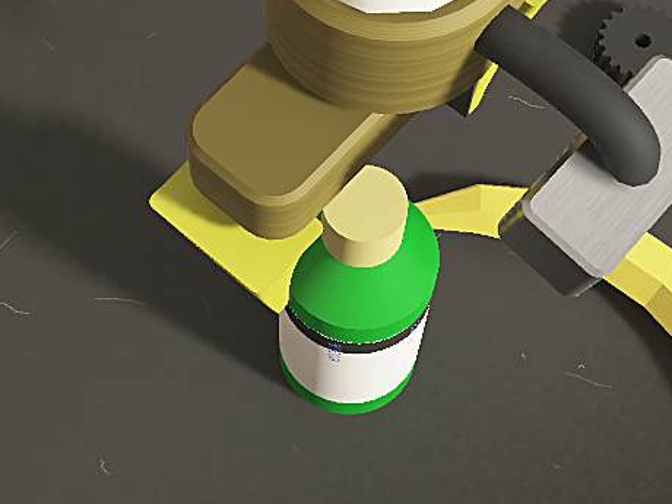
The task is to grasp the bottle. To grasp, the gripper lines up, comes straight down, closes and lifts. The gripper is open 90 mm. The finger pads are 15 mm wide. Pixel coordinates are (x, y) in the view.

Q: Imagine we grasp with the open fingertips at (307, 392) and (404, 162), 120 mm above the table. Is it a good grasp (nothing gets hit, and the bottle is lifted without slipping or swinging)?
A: Yes
